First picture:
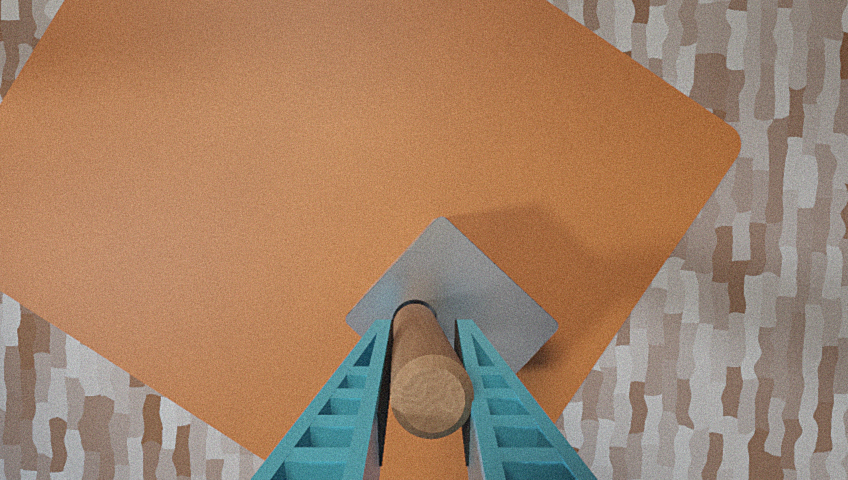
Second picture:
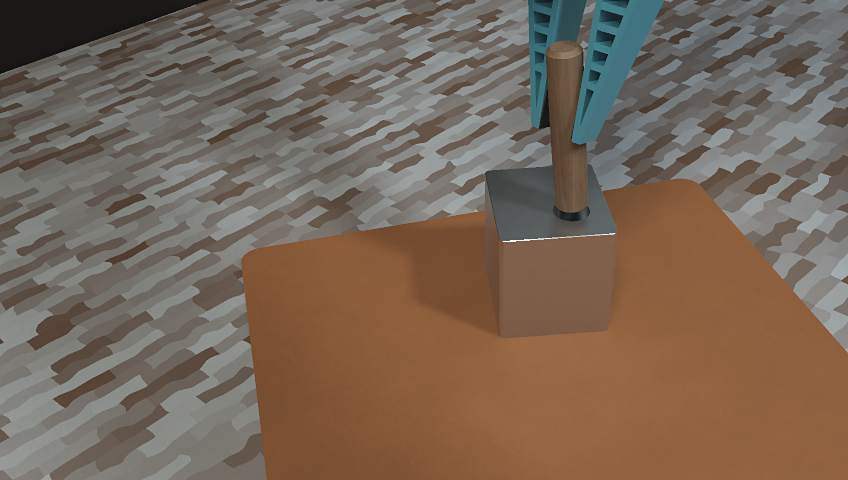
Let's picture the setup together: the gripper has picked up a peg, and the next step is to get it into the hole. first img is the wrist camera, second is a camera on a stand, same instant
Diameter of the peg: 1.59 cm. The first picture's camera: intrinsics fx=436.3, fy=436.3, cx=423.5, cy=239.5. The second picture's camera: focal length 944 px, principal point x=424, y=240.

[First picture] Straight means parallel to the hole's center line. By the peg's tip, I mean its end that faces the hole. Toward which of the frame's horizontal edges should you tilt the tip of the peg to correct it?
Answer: Toward the top edge

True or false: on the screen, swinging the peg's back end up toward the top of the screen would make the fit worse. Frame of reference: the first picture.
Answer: True

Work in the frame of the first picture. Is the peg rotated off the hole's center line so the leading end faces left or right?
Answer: left

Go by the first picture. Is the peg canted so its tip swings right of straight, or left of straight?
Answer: Left
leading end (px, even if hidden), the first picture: x=414, y=324
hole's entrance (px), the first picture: x=415, y=322
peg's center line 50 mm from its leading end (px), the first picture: x=422, y=357
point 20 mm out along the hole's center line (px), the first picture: x=413, y=336
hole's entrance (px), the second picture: x=571, y=210
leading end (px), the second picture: x=571, y=205
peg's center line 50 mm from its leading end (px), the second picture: x=567, y=113
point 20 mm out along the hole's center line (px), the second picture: x=573, y=175
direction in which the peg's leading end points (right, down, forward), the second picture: [0.13, 0.80, 0.58]
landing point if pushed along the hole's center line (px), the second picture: x=571, y=210
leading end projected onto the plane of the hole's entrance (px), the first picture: x=414, y=322

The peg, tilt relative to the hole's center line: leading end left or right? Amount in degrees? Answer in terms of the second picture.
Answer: right, 5.0 degrees
